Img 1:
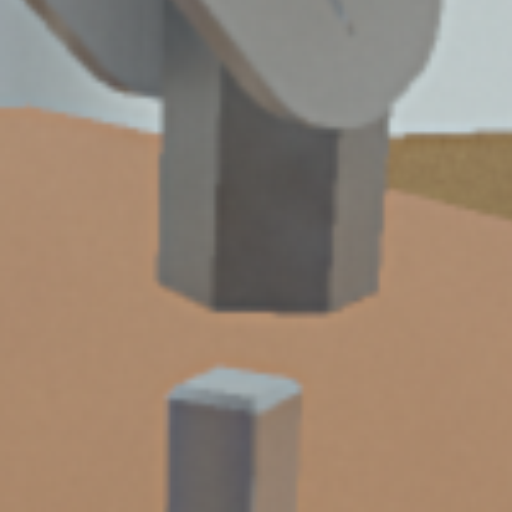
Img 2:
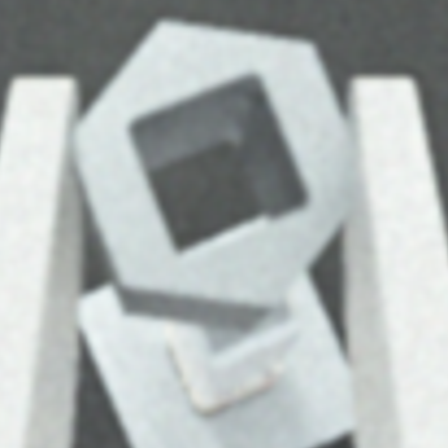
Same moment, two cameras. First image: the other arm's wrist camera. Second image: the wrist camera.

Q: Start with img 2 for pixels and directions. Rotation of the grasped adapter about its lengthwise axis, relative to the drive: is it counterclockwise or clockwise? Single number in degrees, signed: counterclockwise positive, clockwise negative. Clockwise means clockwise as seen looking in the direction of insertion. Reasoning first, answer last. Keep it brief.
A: Across its lower end, its midline runs from (99, 256) to (300, 175)
Matched to the drive, that would run from (100, 259) to (299, 171)
So it's rolled about 2° clockwise
Final answer: -2
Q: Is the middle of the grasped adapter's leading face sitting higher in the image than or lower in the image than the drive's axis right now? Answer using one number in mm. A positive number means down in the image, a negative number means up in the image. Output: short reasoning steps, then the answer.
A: Lower end at (200, 215), drive at (236, 296)
Gap along the axis ≈ 7.4 mm
Pushed straight on, it lands at (200, 225)
Its miss has a component of 70.6 px up in the image
Scale that way ≈ 11.87 px/mm
Offset = 70.6 / 11.87 = 5.9 mm
Final answer: -5.9
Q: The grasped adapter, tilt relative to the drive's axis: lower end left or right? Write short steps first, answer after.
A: Lower end at (200, 215)
30 mm back along its center line: (216, 169)
If it were straight, that would be at (202, 162)
The difference has a component of 14.0 px right
At about 14.53 px/mm, that's 14.0 / 14.53 = 1.0 mm
Its top leans asin(1.0 / 30) = 2° that way, so its lower end points left
Final answer: Left
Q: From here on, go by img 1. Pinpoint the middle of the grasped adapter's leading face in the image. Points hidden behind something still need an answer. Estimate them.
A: (267, 288)
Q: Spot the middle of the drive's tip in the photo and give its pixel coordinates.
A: (235, 381)
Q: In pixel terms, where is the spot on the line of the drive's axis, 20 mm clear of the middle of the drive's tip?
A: (242, 165)
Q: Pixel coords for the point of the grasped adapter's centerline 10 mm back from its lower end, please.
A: (272, 184)
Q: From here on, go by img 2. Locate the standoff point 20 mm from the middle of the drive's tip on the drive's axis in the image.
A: (241, 274)
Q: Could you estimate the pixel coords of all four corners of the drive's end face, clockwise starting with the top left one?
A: (175, 272), (259, 234), (298, 320), (212, 359)
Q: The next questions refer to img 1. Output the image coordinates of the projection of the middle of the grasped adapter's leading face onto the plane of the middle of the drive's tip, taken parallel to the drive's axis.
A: (264, 365)
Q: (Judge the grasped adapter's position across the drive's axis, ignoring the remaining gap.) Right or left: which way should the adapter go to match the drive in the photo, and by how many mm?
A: Left, 2.6 mm
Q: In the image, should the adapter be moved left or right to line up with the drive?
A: Left
